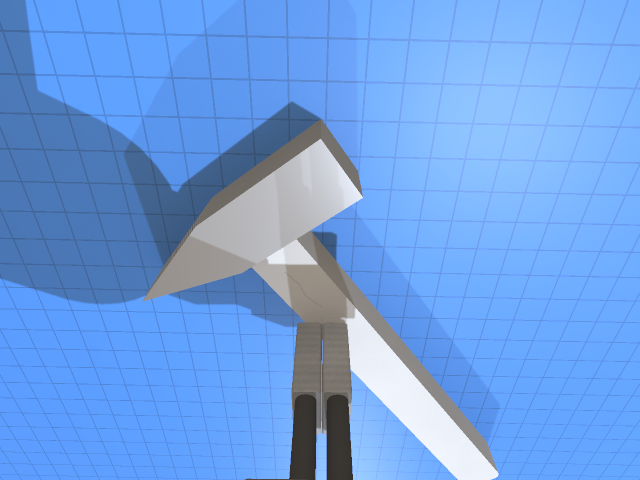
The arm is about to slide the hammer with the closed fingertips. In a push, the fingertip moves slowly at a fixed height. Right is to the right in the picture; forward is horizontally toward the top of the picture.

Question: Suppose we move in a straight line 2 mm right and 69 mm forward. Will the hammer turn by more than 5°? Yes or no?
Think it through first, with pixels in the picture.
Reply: The push goes from (322, 343) to (330, 169).
In the picture, it goes mostly up.
The center of mass is at (278, 238). Projected to the push's height, it's at (276, 248).
The push's line passes right of the center of mass.
Pushing up, right of the center of mass, turns it counterclockwise.
Answer: Yes

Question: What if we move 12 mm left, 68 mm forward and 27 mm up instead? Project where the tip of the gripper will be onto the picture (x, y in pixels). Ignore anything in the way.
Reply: (267, 216)

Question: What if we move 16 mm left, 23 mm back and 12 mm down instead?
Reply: (284, 360)

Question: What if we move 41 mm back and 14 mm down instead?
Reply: (322, 385)
